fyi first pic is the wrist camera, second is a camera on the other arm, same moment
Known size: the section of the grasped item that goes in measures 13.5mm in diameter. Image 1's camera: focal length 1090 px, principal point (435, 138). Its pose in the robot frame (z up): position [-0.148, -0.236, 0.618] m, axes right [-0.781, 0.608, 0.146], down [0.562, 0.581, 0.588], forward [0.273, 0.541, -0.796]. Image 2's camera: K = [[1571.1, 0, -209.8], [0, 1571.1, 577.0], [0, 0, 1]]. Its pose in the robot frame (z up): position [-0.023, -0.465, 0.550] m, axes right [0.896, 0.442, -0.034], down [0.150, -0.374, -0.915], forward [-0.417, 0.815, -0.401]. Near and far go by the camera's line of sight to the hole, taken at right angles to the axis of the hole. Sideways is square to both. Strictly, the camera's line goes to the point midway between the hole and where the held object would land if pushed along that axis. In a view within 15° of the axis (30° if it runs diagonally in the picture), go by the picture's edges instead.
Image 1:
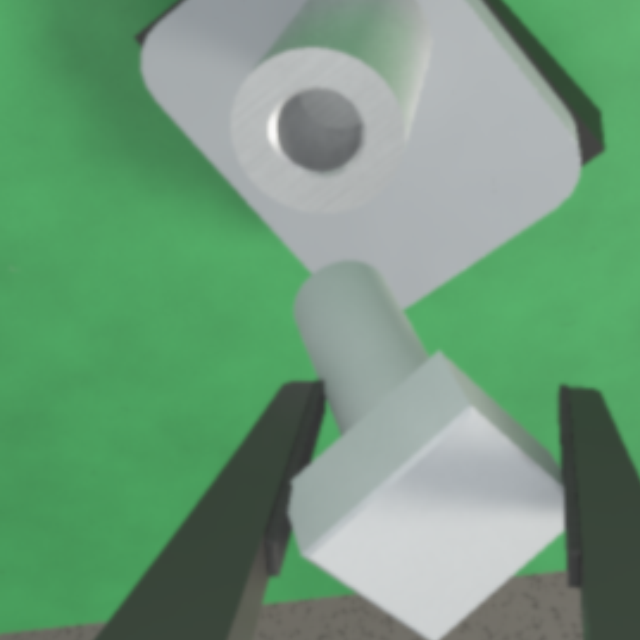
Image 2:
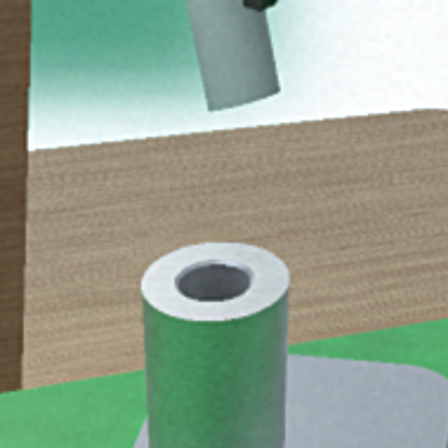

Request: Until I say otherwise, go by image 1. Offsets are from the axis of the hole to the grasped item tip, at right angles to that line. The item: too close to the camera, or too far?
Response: Too far

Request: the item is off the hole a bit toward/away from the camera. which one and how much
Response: away, 10 mm

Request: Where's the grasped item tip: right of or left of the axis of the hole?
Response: Right

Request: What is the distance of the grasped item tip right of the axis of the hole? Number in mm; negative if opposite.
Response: 12

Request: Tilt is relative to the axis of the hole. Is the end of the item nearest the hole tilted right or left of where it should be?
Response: left

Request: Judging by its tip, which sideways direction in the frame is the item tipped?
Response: Left
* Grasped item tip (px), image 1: (342, 303)
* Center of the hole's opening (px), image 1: (317, 133)
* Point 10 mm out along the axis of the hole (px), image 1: (306, 156)
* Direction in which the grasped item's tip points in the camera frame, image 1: [-0.33, -0.40, 0.86]
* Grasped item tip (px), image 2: (244, 101)
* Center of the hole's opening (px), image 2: (214, 280)
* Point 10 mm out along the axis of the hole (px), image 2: (214, 235)
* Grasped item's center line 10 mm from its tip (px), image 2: (233, 47)
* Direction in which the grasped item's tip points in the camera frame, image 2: [0.28, 0.91, 0.30]
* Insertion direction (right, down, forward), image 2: [0.18, 0.73, 0.66]
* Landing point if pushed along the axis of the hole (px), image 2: (243, 238)
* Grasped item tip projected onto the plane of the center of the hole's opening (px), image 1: (370, 212)
